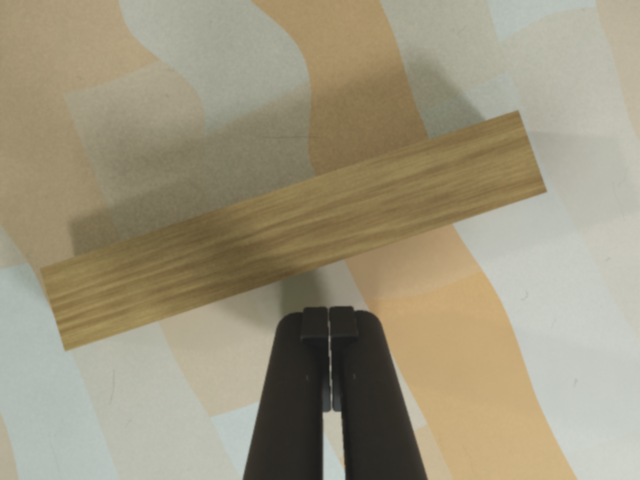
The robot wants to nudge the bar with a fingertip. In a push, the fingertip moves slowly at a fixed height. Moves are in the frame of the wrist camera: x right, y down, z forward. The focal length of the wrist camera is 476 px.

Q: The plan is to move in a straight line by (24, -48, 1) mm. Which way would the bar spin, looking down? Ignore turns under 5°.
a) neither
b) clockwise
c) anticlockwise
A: c
